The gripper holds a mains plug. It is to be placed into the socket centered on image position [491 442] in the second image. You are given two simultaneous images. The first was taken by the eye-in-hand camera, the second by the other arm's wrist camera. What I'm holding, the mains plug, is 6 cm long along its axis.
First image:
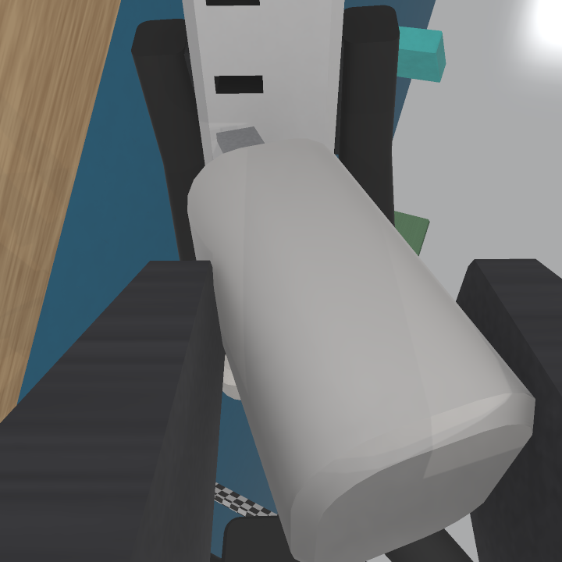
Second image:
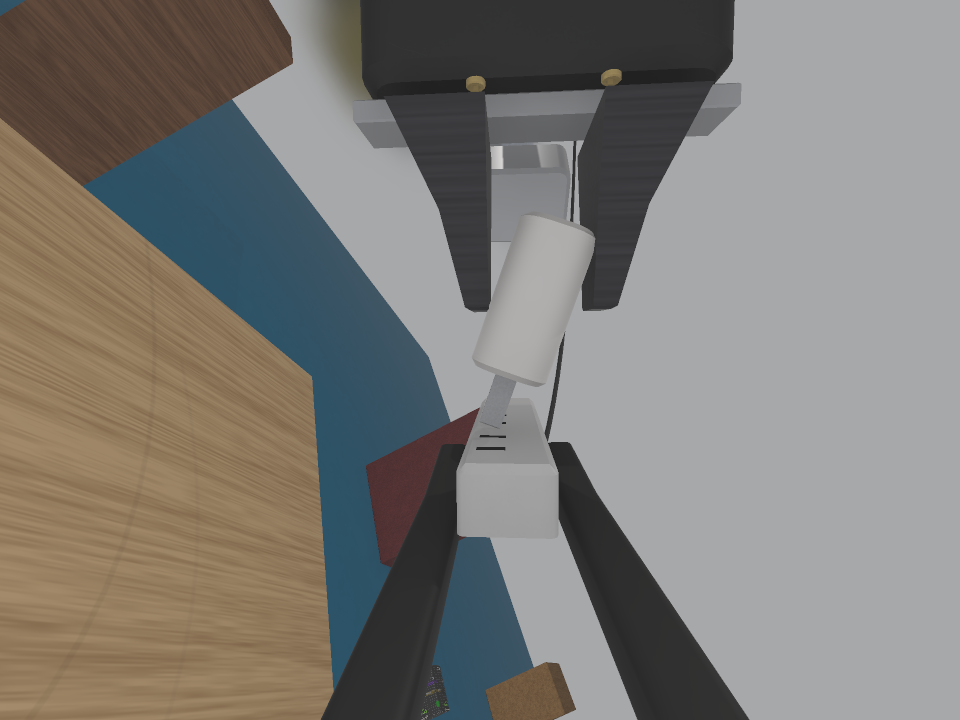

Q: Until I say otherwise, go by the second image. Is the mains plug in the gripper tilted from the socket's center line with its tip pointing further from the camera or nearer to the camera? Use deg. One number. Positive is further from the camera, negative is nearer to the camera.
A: 1
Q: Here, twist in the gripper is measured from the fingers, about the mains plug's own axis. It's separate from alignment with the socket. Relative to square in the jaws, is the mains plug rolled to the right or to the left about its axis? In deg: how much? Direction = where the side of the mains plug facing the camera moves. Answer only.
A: 0°
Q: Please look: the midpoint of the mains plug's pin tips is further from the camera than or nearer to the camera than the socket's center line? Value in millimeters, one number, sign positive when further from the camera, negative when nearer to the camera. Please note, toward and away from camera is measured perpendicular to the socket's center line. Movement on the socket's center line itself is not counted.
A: 12
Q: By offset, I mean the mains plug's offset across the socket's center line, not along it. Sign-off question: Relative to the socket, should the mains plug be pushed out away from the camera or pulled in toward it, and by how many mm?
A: In toward the camera, 12 mm
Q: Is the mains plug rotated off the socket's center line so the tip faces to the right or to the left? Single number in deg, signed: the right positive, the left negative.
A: -19
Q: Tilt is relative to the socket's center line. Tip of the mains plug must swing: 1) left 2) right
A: 2
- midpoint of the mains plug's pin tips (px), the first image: (237, 167)
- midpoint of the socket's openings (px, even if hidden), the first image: (248, 211)
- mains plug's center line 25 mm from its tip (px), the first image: (286, 259)
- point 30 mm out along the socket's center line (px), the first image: (237, 330)
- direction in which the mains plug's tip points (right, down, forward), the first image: [-0.33, -0.66, 0.67]
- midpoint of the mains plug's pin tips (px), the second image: (490, 420)
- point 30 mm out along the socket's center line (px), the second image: (491, 333)
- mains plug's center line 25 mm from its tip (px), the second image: (517, 342)
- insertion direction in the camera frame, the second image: [0.01, 1.00, 0.07]
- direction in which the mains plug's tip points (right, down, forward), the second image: [-0.32, 0.94, 0.09]
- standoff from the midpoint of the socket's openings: 4 mm
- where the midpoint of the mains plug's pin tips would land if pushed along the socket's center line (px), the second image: (490, 431)
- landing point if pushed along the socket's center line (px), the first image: (239, 156)
